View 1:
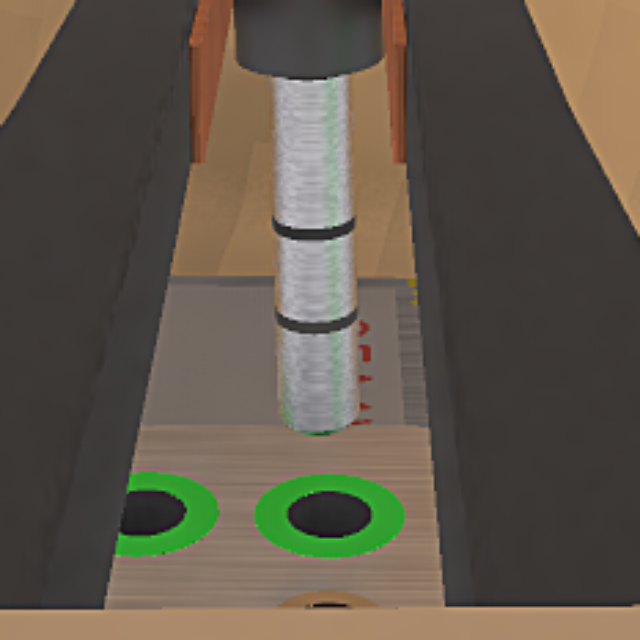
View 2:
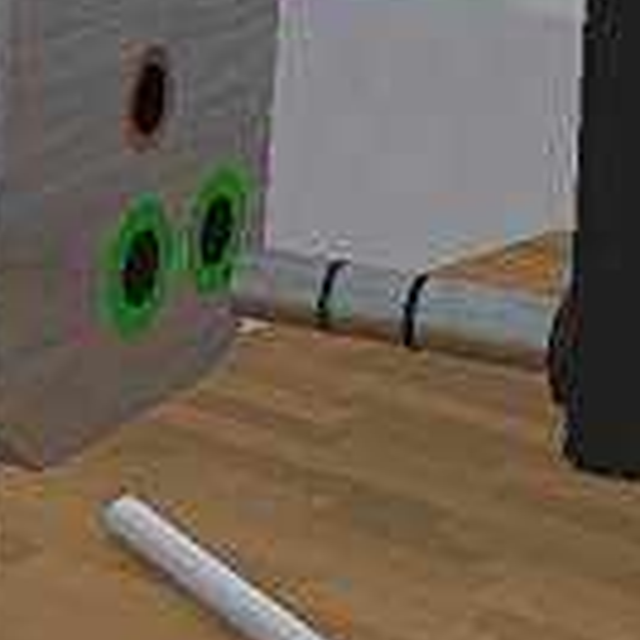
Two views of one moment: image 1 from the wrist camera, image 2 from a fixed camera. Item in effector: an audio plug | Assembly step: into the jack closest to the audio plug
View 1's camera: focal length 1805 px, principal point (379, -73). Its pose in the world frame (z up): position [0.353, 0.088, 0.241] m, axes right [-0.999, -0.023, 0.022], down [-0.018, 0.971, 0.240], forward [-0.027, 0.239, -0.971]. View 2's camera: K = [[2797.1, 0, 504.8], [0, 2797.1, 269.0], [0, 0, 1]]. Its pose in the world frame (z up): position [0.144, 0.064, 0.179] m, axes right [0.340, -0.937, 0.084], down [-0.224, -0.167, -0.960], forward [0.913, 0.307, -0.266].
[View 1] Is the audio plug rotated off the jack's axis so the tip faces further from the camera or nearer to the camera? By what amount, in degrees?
0 degrees

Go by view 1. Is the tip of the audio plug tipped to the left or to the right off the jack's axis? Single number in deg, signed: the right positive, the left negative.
+2

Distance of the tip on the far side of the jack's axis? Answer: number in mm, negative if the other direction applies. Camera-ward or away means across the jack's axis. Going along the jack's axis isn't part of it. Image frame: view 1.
-0.3

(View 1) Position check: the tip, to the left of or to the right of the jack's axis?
Left
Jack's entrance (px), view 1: (329, 514)
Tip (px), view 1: (319, 422)
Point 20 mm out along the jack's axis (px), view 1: (333, 281)
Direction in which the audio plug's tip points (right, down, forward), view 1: [0.02, 0.97, 0.23]
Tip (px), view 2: (233, 278)
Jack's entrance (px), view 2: (140, 267)
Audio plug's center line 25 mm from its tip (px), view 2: (512, 329)
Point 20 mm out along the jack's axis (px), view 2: (355, 308)
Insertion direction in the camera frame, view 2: [-0.94, -0.17, 0.31]
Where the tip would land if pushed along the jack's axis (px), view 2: (145, 262)
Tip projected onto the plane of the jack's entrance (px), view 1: (317, 516)

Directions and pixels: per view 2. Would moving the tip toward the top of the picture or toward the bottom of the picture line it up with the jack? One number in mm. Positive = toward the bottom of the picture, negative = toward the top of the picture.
+0.5
